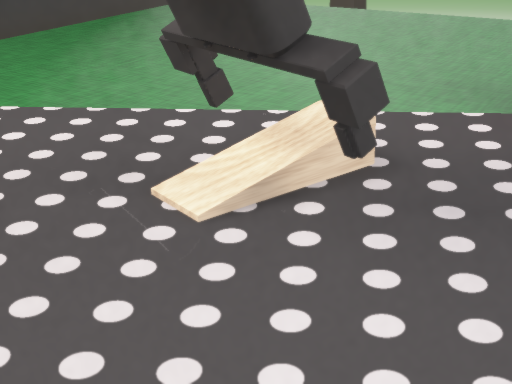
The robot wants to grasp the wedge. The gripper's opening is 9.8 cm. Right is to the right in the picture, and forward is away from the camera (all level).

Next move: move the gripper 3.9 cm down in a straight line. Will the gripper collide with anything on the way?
Yes
